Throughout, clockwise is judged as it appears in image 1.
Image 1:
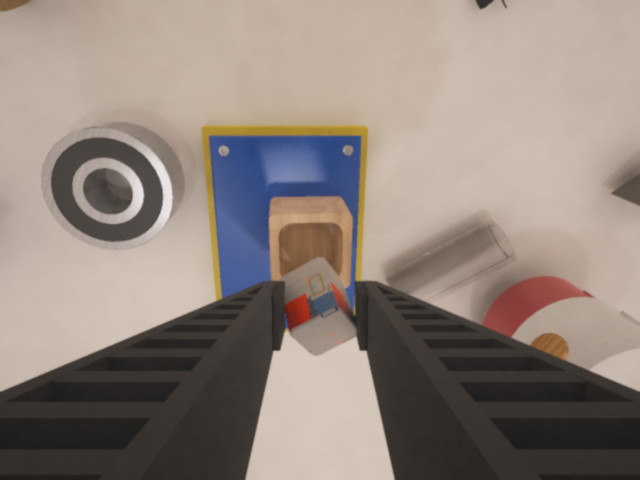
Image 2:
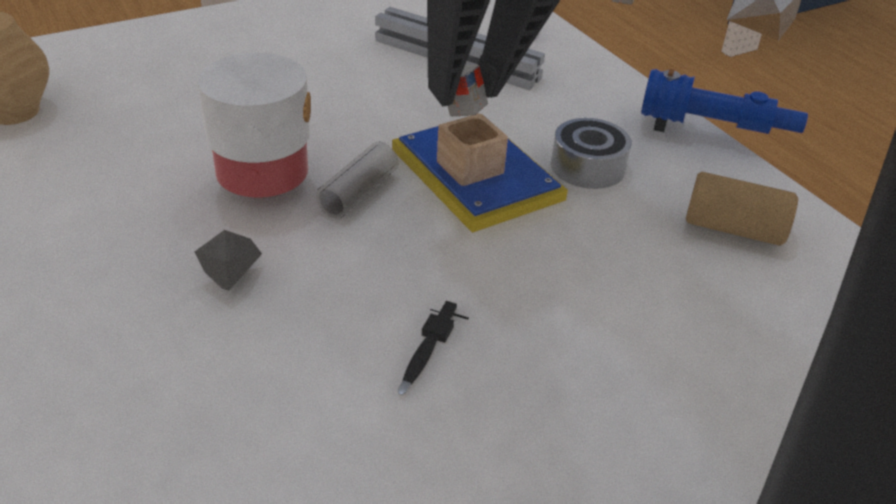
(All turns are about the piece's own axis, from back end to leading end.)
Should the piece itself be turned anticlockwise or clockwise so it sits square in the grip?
clockwise
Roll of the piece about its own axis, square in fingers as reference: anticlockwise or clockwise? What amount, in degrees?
anticlockwise, 28°
